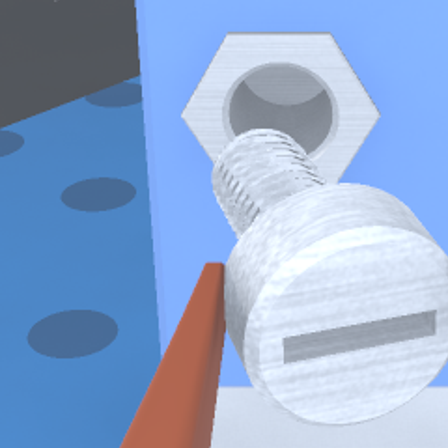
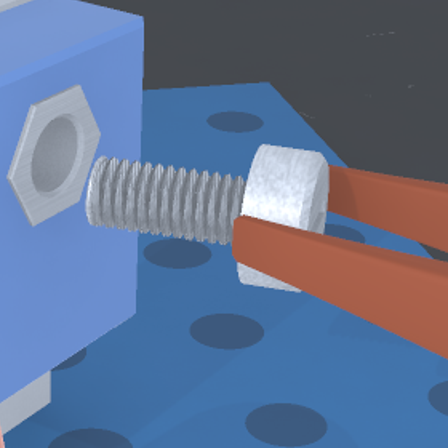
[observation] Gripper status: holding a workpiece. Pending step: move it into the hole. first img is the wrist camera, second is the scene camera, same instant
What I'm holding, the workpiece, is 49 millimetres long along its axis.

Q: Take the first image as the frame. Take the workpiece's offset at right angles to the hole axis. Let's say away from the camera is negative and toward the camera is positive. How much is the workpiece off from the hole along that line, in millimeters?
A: -4.2 mm

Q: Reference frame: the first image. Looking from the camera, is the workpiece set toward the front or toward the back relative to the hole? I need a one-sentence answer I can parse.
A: It is set toward the back.

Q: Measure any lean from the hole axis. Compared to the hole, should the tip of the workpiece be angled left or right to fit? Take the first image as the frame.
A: Right.

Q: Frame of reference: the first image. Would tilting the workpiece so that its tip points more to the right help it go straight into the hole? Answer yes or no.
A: yes

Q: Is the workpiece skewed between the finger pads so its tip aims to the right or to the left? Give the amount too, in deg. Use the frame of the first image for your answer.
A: left, 19°
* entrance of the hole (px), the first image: (280, 116)
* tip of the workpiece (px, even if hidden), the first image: (258, 171)
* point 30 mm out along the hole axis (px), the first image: (272, 200)
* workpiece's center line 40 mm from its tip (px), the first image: (337, 299)
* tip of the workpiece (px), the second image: (95, 190)
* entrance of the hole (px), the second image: (58, 155)
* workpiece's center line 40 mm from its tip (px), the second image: (273, 216)
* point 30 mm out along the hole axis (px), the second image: (170, 189)
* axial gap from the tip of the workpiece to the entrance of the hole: 12.7 mm
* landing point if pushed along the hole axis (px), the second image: (49, 176)
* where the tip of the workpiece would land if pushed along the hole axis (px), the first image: (262, 138)

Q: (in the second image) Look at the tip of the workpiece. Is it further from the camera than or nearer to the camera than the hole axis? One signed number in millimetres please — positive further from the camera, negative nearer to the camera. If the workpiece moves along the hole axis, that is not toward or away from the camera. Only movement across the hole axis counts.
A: -0.9

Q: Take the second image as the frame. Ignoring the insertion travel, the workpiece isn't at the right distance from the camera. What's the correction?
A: Move it farther from the camera.
